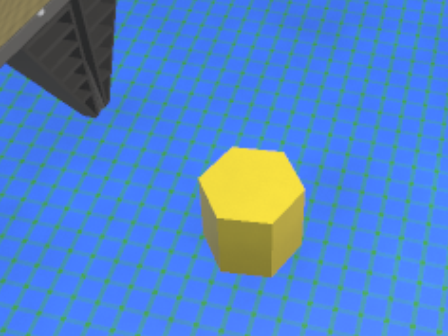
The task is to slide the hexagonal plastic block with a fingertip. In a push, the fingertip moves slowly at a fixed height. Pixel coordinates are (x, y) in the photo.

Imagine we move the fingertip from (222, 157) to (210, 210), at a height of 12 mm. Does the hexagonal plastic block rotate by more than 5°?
Yes.
